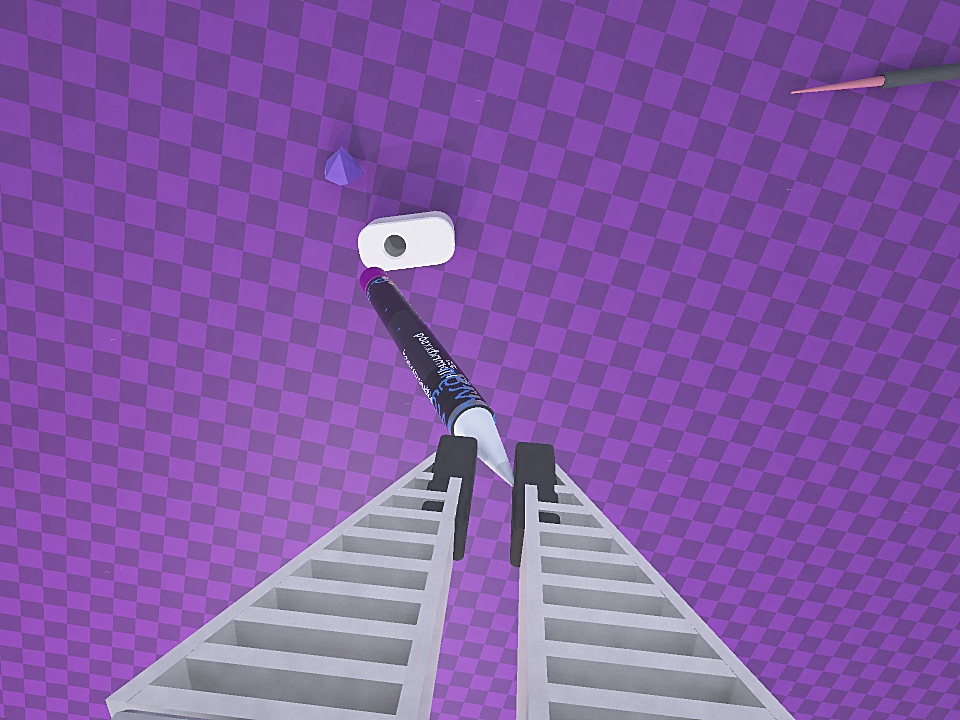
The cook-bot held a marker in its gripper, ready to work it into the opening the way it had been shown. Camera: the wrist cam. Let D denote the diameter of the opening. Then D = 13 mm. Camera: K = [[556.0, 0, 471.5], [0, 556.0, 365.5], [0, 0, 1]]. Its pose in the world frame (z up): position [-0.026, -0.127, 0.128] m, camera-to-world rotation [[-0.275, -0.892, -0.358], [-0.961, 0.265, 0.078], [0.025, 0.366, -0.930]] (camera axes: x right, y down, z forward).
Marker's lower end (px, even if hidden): (373, 279)
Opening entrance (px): (394, 246)
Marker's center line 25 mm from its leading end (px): (386, 299)
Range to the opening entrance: 33.4 cm

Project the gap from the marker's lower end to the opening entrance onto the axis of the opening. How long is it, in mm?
Unclear when looking along the axis: probably 64 to 98 mm. A side view would settle it.
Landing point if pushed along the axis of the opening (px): (394, 246)
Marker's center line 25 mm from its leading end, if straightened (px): (364, 293)

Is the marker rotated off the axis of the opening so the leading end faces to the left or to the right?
Left

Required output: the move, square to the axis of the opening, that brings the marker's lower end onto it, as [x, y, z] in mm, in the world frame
[0.0, -0.1, 0.0]

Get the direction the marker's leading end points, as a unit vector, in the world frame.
[0.19, 0.29, -0.94]

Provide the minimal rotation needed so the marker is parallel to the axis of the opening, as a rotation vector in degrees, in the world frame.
[-17, 11, 0]

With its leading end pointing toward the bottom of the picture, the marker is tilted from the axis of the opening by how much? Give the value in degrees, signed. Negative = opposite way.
-6

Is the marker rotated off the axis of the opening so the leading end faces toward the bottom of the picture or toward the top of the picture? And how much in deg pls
6° up
